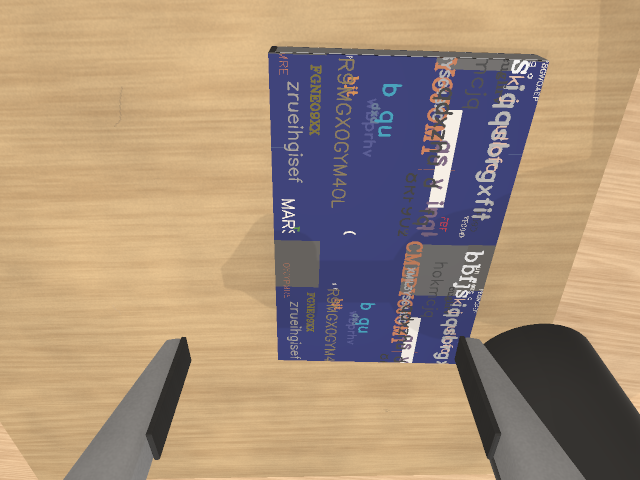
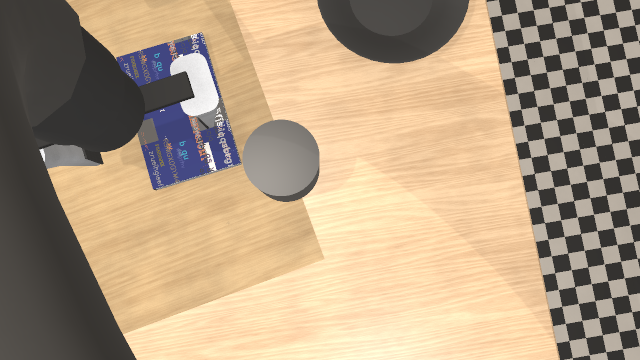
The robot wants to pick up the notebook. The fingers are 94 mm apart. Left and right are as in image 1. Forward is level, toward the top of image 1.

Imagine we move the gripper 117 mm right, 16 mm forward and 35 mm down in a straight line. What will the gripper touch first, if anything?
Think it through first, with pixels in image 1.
Path of the gripper's tip: (322, 347) to (615, 255)
Height above the table: 39 mm to 4 mm
After 97 mm, a finger hits the notebook at (436, 284).
Answer: The notebook
